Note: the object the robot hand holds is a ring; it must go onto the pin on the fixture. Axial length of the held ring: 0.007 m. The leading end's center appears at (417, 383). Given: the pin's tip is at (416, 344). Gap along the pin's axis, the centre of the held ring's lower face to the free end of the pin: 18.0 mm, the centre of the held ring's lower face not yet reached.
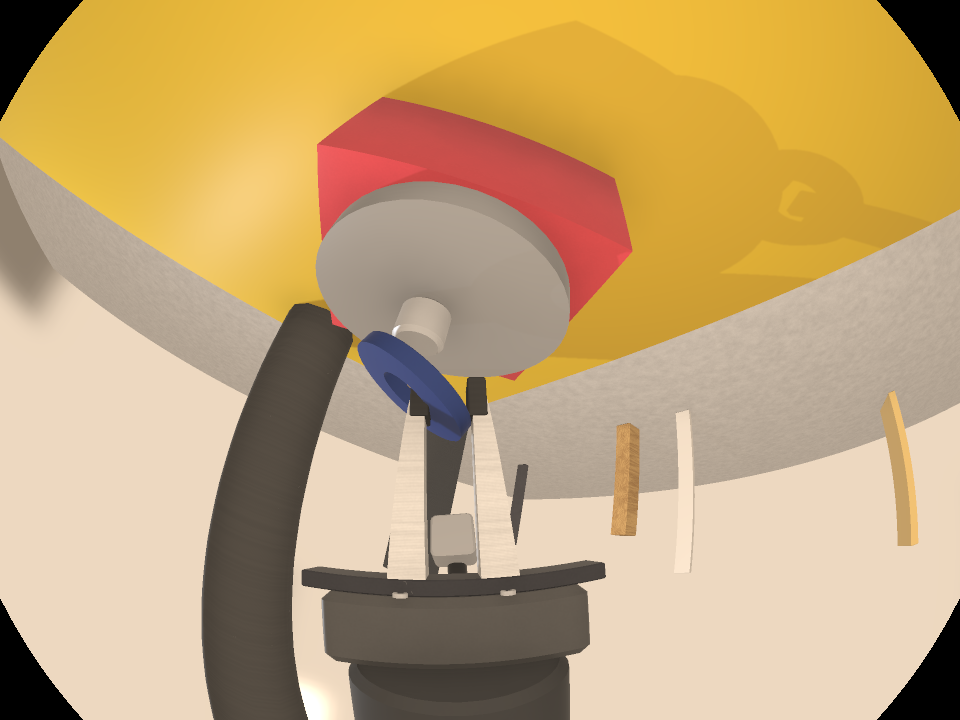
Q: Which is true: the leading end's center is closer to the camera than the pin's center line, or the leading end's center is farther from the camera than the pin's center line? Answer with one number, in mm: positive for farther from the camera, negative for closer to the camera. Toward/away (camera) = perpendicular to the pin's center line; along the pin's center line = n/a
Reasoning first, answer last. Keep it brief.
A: Leading end at (417, 383), pin at (416, 344)
Gap along the axis ≈ 18.0 mm
Pushed straight on, it lands at (428, 346)
Its miss has a component of 2.0 px closer to the camera
Scale that way ≈ 1.17 px/mm
Offset = 2.0 / 1.17 = 1.7 mm
Final answer: -1.7

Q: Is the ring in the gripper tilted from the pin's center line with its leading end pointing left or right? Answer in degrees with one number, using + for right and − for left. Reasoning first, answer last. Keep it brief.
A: Leading end at (417, 383)
10 mm back along its center line: (400, 400)
If it were straight, that would be at (410, 405)
The difference has a component of 11.0 px left
At about 2.56 px/mm, that's 11.0 / 2.56 = 4.3 mm
Its rear end leans asin(4.3 / 10) = 25° that way, so its leading end points right
Final answer: 25
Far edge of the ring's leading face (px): (412, 401)
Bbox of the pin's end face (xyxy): [394, 331, 437, 356]
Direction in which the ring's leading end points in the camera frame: [0.59, -0.67, 0.45]
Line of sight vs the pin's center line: 60 deg
